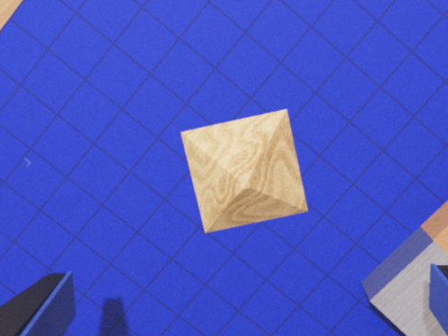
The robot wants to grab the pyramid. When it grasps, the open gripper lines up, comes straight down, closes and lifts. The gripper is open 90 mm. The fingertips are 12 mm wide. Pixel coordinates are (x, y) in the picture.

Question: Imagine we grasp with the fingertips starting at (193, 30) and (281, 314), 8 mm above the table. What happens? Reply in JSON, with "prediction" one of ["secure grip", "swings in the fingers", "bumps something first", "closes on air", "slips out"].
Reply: {"prediction": "slips out"}
